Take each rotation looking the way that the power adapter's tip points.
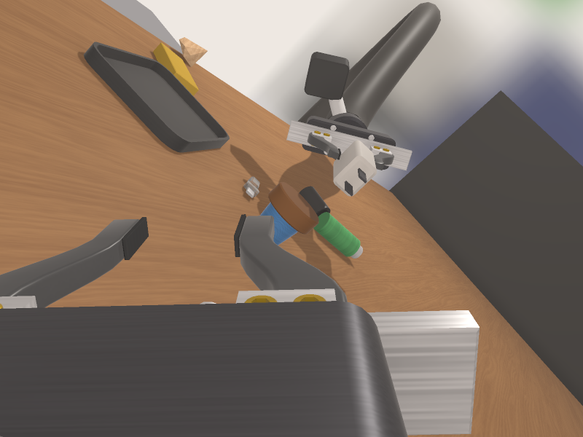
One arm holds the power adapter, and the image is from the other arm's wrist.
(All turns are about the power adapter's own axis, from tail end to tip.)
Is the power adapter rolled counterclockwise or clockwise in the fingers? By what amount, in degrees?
Counterclockwise, 28.2°
